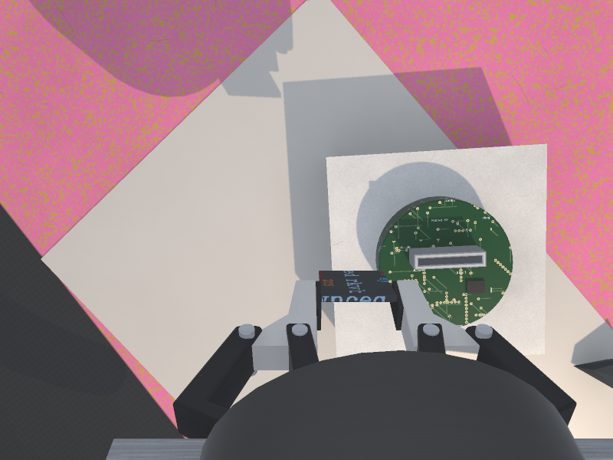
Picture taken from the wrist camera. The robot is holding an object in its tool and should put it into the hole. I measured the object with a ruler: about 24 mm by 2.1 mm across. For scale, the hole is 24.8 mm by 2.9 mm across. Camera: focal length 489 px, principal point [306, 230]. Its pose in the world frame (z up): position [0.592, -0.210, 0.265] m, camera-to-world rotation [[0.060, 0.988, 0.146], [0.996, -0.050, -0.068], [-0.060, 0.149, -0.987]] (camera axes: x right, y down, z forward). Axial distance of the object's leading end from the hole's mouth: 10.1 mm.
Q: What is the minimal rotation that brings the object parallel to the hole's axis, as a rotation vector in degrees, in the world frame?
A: [3, -1, 0]

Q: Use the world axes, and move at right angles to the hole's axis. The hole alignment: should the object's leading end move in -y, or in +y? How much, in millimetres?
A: +y, 39.7 mm

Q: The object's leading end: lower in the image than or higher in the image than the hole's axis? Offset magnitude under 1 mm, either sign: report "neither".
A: lower

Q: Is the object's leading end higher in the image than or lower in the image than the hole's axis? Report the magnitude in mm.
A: lower, 3.1 mm

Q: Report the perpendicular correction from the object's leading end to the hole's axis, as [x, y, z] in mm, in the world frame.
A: [-0.7, 39.7, 0.0]

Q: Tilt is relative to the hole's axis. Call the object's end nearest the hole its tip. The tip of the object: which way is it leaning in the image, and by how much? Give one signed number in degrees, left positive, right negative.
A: 3°

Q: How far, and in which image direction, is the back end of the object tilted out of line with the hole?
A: 3° to the right

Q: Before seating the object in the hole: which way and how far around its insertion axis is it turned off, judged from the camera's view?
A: clockwise 3°

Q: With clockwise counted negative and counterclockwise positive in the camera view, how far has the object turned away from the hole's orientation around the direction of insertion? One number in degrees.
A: -3°
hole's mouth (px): [450, 260]
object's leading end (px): [350, 273]
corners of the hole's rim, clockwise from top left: [418, 258], [482, 255], [482, 262], [418, 265]
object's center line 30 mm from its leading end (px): [358, 297]
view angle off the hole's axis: 18°
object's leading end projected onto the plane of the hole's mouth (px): [349, 267]
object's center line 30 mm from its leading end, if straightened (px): [352, 295]
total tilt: 4°
